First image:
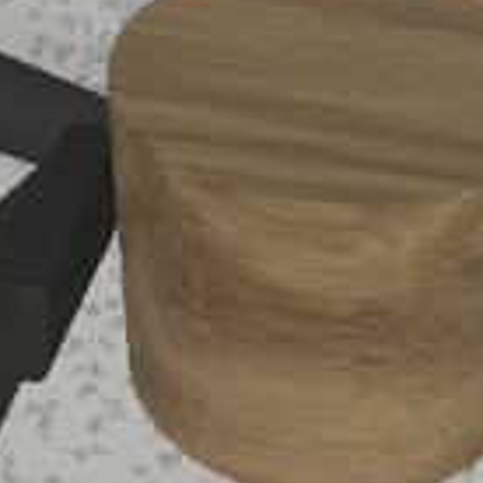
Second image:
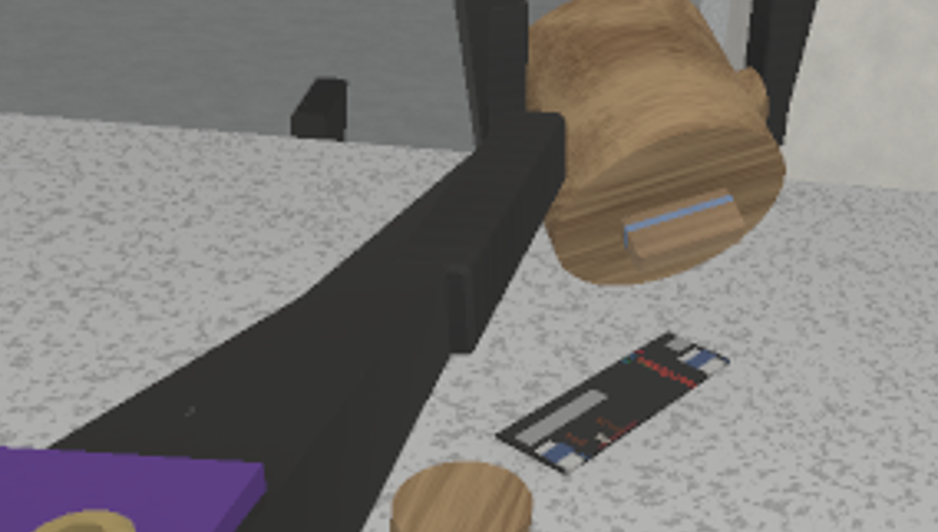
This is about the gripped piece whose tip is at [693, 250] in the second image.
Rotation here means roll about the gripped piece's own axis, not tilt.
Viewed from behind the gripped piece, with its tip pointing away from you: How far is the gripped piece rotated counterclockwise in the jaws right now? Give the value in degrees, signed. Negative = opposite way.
-8
